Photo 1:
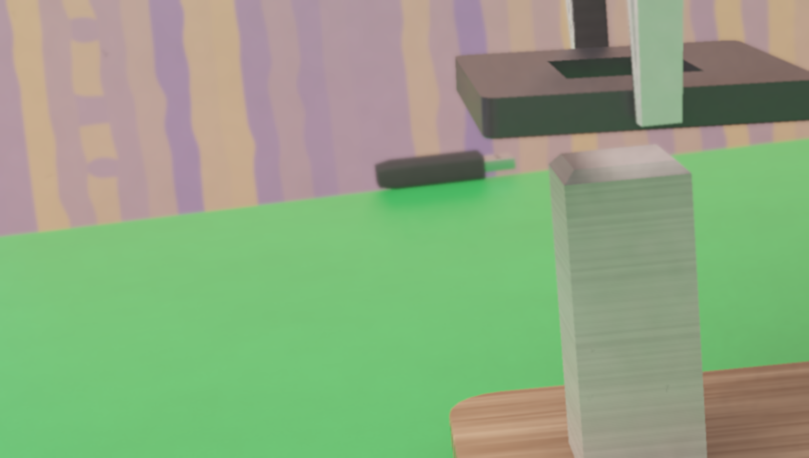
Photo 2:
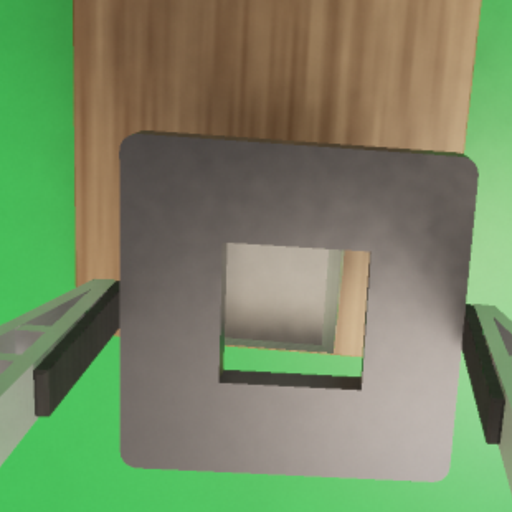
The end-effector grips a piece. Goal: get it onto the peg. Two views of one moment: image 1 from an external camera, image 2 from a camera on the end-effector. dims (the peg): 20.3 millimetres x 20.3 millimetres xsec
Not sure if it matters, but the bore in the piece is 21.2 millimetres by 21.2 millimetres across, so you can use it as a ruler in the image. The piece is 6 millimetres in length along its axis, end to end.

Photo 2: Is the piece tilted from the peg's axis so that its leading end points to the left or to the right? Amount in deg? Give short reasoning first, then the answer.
Leading end at (295, 307)
10 mm back along its center line: (292, 325)
If it were straight, that would be at (290, 328)
The difference has a component of 1.2 px to the right
At about 7.09 px/mm, that's 1.2 / 7.09 = 0.2 mm
Its rear end leans asin(0.2 / 10) = 1° that way, so its leading end points to the left
Answer: Left, 1 deg
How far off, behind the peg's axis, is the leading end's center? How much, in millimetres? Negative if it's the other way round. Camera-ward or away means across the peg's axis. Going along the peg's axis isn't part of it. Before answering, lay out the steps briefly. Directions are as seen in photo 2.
Photo 2: leading end at (295, 307), peg at (274, 293)
Photo 1: leading end at (623, 103), peg at (616, 156)
Let g be the gap along the axis, d the offset away from photo 2's camera, and s the offset to the right in photo 2
s ≈ 3.7 mm
In photo 2 it looks 0.9 mm out along the axis: 0.3 g + 0.95 d - 0.04 s = 0.9
In photo 1 it looks 8.4 mm out along the axis: 0.98 g + 0.01 d - 0.18 s = 8.4
Solving: g = 9.3 mm, d = -1.8 mm
Answer: -1.8
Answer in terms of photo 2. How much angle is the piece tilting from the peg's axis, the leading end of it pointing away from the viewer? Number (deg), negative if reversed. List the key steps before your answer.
Leading end at (295, 307)
10 mm back along its center line: (292, 325)
If it were straight, that would be at (290, 328)
The difference has a component of 3.1 px toward the viewer
At about 6.66 px/mm, that's 3.1 / 6.66 = 0.5 mm
Its rear end leans asin(0.5 / 10) = 3° that way, so its leading end points away from the viewer
Answer: +3
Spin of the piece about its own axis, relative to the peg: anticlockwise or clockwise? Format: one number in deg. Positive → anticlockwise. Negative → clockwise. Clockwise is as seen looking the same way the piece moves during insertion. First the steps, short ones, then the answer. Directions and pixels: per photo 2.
Across its leading end, its midline runs from (128, 297) to (458, 316)
Matched to the peg, that would run from (128, 294) to (458, 319)
So it's rolled about 1° anticlockwise
Answer: +1
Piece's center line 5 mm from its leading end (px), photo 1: (622, 72)
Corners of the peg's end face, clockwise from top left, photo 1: (560, 153), (656, 144), (675, 159), (574, 169)
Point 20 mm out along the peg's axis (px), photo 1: (608, 34)
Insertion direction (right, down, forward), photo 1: [0.09, 0.97, 0.21]
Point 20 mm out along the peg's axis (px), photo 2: (260, 334)
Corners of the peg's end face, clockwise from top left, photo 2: (226, 240), (328, 249), (321, 345), (222, 337)
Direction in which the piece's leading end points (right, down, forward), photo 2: [-0.05, -0.27, 0.96]
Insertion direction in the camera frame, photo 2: [-0.02, -0.31, 0.95]
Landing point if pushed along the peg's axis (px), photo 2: (300, 290)
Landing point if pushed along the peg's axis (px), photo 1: (626, 160)
